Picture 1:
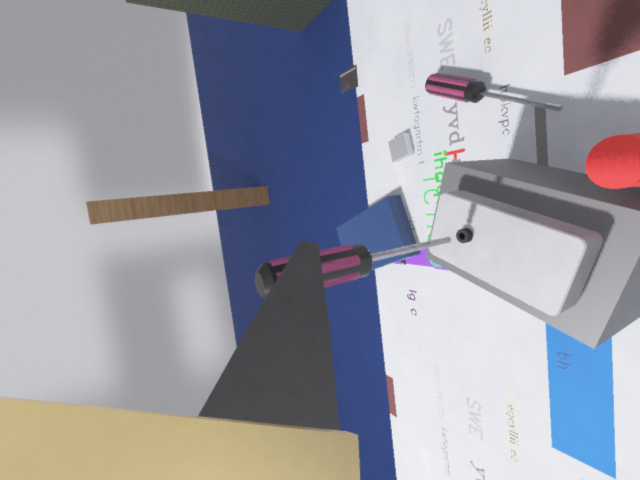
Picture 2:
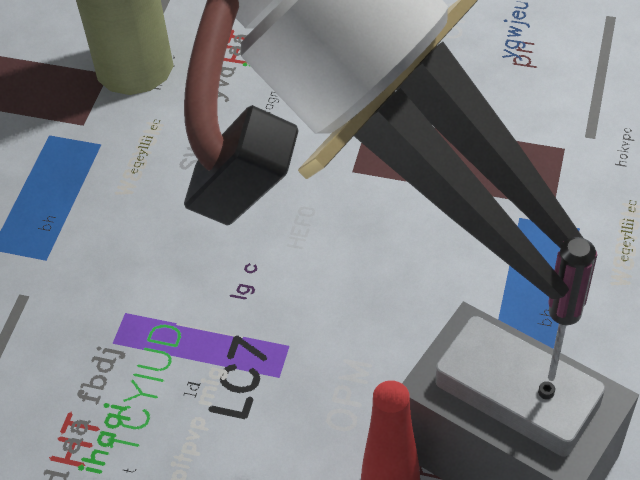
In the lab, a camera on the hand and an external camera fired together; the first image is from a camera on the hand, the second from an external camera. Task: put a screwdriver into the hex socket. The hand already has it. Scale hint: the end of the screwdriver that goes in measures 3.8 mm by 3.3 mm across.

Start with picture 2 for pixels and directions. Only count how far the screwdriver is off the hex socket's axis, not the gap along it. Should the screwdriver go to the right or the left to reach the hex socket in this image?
The left
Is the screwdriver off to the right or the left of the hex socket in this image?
The right
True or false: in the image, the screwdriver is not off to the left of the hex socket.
True
